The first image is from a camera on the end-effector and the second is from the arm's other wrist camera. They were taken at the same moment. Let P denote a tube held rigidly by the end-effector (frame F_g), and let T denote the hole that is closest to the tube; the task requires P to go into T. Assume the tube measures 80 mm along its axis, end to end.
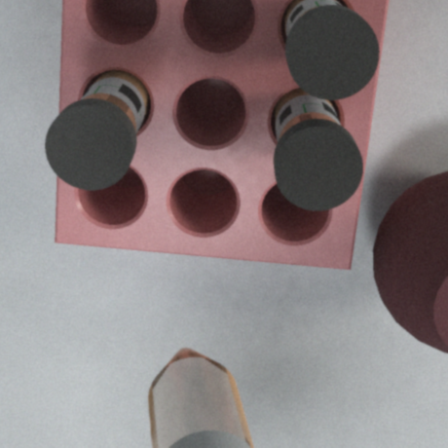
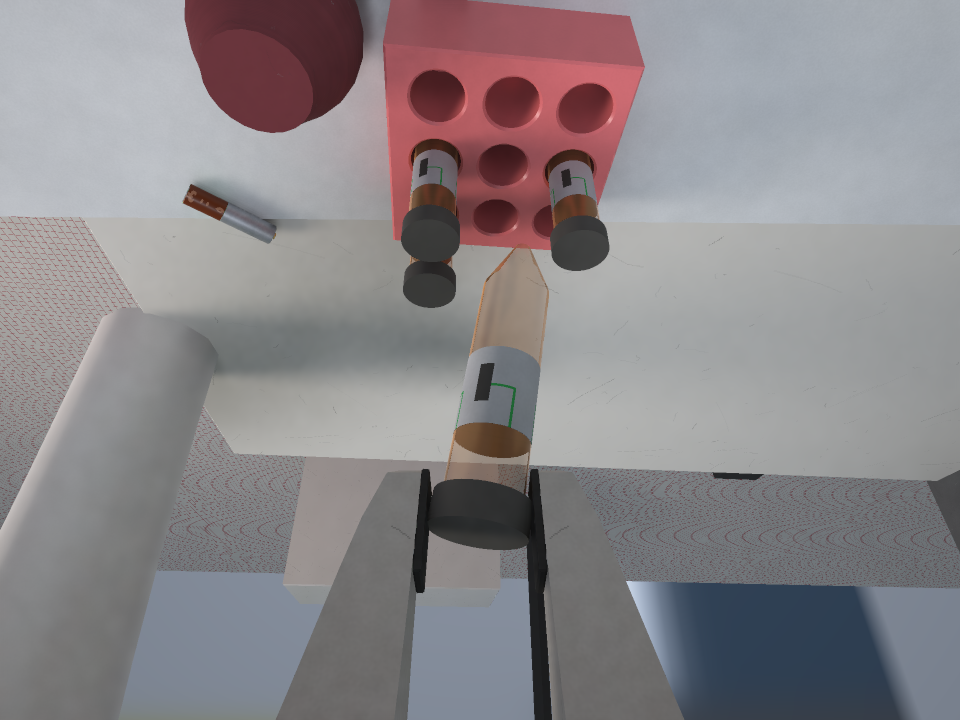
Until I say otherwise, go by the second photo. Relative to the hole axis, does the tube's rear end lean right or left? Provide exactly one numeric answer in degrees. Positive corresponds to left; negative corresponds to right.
9
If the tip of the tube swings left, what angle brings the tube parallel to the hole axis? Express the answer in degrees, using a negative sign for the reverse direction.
9
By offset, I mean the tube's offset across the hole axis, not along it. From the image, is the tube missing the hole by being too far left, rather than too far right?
No
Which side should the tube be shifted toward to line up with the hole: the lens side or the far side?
the far side
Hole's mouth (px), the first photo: x=203, y=202
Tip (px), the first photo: x=185, y=356
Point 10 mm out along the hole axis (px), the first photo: x=201, y=214
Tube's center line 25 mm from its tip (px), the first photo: x=198, y=426
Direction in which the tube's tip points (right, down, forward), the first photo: [-0.12, -0.28, 0.95]
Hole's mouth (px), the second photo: x=512, y=104
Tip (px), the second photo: x=522, y=249
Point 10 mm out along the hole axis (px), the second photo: x=513, y=121
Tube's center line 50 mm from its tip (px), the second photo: x=497, y=405
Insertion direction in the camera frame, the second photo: [0.00, -0.83, 0.55]
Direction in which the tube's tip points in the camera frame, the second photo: [0.16, -0.83, 0.54]
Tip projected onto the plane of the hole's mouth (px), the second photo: x=513, y=89
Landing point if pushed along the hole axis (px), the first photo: x=203, y=221
